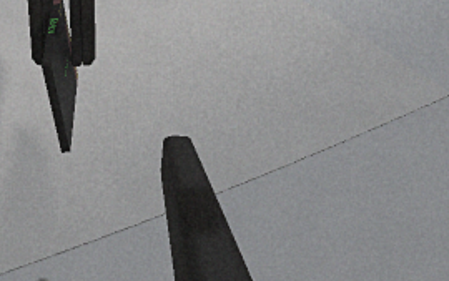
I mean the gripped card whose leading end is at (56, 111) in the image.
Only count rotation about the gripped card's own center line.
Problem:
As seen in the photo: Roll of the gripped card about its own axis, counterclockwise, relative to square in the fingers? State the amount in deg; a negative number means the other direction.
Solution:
8
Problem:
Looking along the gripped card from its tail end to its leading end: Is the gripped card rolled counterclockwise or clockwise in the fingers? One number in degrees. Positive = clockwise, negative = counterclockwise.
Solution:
8
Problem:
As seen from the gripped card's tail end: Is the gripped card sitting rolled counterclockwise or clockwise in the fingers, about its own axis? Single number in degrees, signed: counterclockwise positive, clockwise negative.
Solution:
-8
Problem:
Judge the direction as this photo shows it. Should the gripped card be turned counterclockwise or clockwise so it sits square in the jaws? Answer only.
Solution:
Clockwise
